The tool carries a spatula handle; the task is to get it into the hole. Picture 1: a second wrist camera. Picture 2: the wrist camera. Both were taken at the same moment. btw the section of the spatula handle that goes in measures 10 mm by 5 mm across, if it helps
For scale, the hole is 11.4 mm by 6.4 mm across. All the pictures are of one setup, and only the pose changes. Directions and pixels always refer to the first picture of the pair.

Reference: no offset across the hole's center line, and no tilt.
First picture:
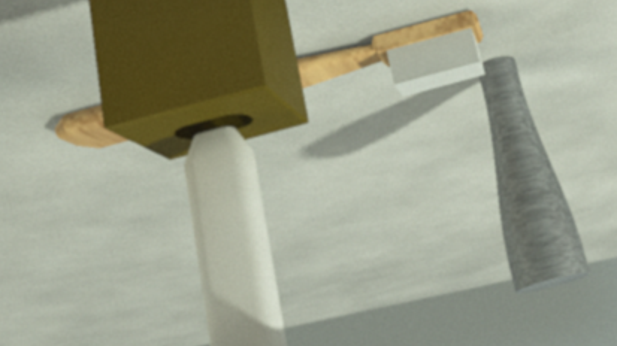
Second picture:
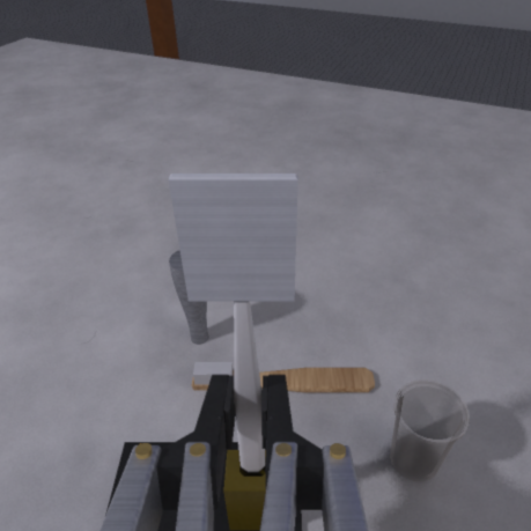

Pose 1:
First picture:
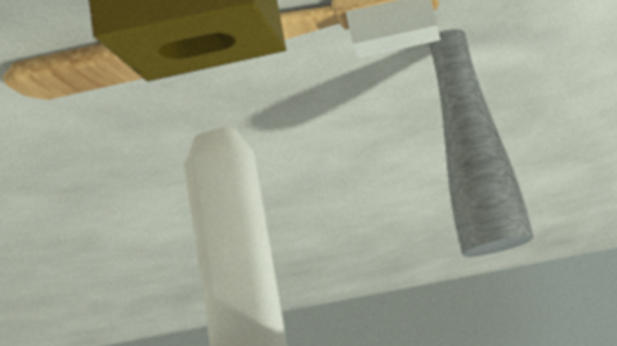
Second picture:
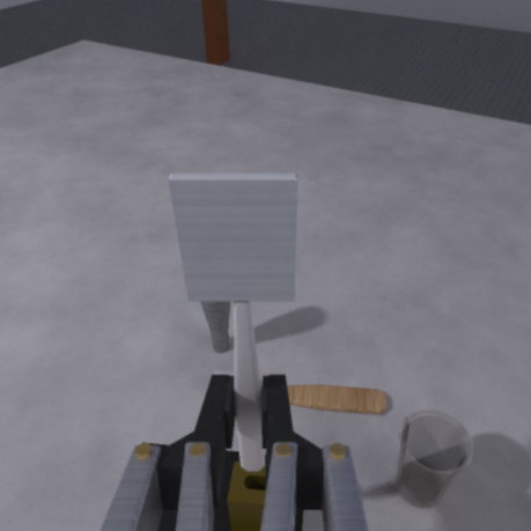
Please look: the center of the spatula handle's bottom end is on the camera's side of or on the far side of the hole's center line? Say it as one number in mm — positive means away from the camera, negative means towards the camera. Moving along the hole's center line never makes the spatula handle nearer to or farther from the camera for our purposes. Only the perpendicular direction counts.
-1.6
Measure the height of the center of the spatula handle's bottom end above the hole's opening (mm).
15.1

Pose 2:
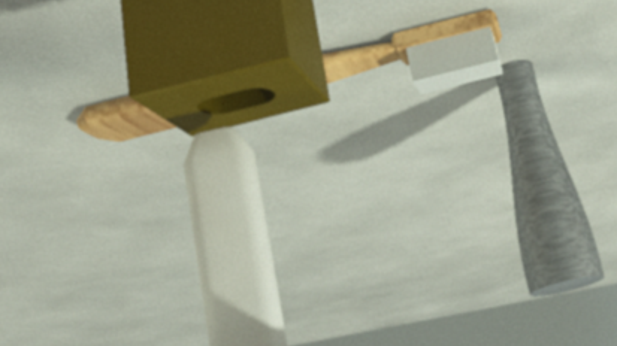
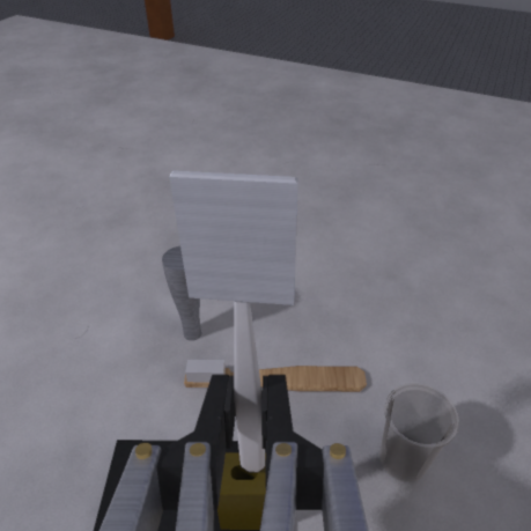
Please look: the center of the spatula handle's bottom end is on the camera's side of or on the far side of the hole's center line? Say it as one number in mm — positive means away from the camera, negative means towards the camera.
1.4
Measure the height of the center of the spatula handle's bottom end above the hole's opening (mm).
4.2

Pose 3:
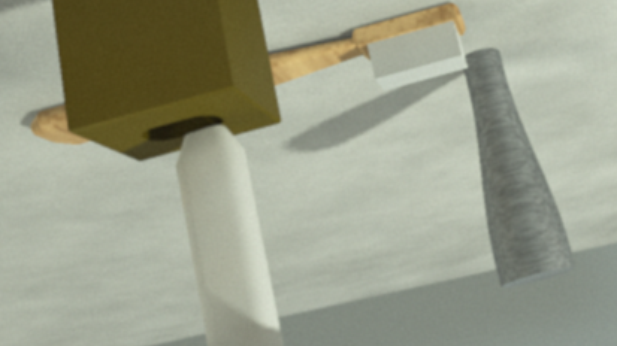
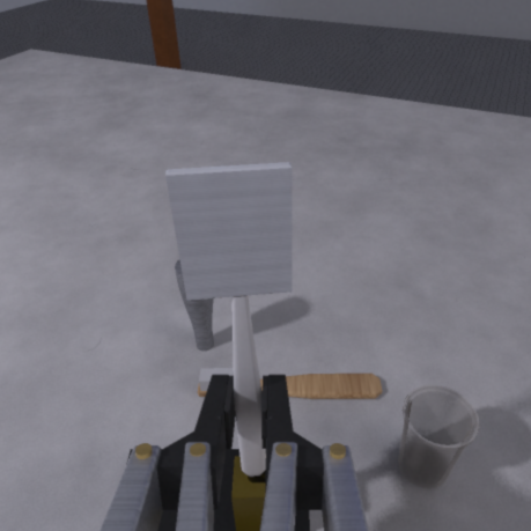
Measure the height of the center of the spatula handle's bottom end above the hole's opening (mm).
1.2
